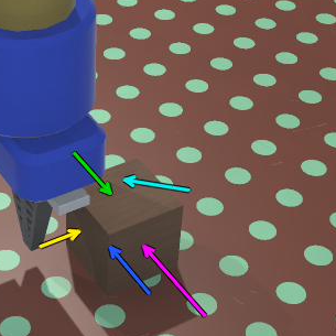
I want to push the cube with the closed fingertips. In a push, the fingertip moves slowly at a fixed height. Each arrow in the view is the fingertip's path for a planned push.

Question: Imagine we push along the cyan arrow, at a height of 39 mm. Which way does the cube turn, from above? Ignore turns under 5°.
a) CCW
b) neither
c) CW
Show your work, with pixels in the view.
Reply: The push goes from [188, 190] to [125, 179].
In the view, it goes mostly left.
The center of mass is at [122, 225]. Projected to the push's height, it's at [123, 204].
The push's line passes above the center of mass.
Pushing left, above the center of mass, turns it counterclockwise.
Answer: a
